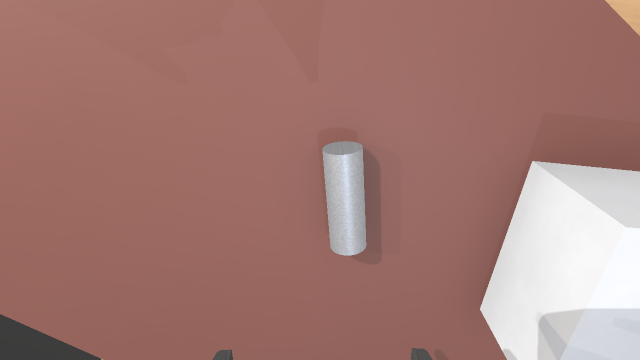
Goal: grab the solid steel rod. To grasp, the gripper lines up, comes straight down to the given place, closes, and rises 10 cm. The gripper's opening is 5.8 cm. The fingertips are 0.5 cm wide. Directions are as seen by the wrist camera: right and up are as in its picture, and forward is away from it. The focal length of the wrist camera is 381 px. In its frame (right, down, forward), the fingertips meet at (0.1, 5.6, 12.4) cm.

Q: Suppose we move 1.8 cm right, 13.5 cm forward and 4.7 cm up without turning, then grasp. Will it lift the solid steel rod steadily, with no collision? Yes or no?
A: Yes
